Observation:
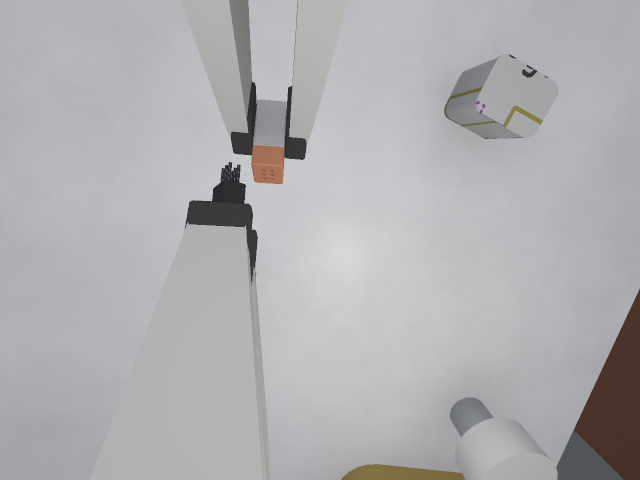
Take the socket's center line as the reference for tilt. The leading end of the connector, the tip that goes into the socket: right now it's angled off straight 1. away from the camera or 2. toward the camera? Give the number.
2
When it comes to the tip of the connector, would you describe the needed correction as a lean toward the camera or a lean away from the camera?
Away
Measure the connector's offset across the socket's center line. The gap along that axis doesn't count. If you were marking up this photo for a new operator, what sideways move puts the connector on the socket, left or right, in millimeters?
Right, 11 mm
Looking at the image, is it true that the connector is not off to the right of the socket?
Yes
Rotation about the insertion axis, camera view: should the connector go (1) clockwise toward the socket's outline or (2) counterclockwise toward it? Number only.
2
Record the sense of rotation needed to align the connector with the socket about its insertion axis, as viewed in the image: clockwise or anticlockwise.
anticlockwise
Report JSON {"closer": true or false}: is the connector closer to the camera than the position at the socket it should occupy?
{"closer": true}
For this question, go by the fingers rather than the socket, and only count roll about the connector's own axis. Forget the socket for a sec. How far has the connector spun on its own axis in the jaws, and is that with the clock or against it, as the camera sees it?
32 degrees with the clock
